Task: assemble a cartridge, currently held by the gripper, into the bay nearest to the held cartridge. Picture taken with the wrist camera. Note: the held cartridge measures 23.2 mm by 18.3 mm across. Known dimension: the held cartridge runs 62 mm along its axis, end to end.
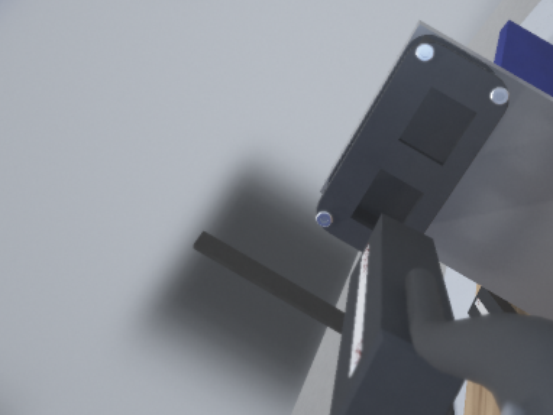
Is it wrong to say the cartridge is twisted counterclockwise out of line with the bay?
No

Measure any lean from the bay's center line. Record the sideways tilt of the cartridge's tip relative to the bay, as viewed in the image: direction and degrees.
Left, 4°

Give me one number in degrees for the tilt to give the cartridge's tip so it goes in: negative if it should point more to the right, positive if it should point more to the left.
-4°

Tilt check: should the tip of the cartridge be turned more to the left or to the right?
right

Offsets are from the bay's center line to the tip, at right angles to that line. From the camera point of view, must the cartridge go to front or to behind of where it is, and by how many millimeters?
To front, 1.7 mm

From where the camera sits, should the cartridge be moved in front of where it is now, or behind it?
in front

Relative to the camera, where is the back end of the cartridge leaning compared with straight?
Toward the camera

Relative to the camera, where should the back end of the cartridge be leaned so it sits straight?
Away from the camera

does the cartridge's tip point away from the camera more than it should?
yes

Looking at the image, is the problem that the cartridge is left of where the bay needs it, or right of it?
It's right of it.

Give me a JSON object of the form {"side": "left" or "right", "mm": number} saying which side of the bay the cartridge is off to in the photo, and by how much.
{"side": "right", "mm": 3.8}
